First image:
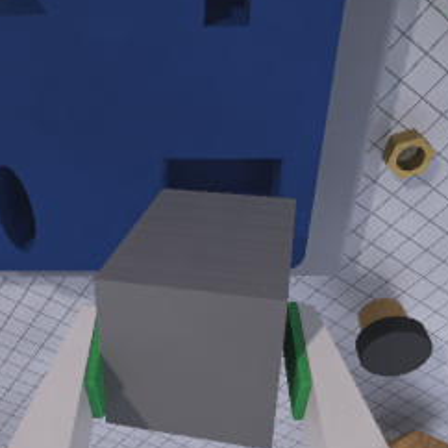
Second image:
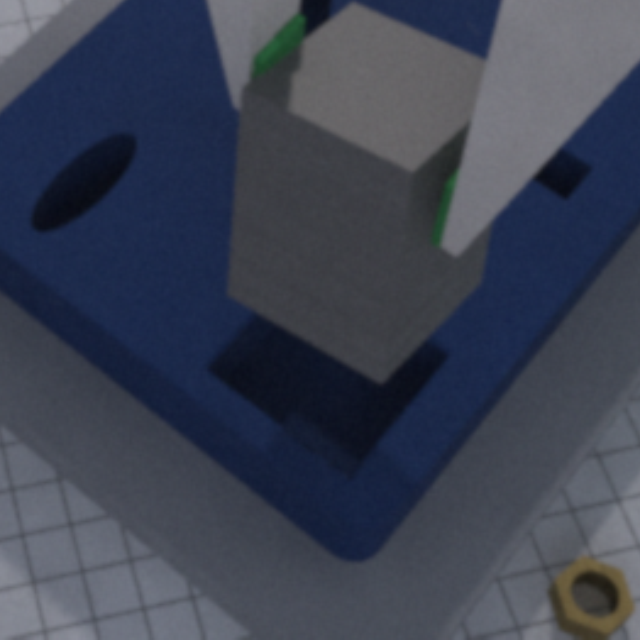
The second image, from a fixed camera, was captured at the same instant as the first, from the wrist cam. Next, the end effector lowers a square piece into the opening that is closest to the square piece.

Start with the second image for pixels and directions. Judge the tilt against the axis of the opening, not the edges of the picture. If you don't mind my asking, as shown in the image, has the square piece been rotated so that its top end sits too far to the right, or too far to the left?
Its top end sits 5° too far to the left.
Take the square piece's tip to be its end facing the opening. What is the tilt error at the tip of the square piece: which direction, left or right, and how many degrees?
Right, 5°
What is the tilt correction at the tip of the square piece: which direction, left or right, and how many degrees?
Left, 5°
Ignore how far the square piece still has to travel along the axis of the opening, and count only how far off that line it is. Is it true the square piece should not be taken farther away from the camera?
Yes
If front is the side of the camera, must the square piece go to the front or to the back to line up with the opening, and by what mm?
To the front, 3.0 mm.
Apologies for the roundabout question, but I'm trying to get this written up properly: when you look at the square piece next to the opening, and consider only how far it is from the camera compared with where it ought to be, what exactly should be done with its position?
Move it closer to the camera
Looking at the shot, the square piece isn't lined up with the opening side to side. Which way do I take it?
Left
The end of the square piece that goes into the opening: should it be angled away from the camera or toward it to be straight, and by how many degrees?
Away from the camera, 15°
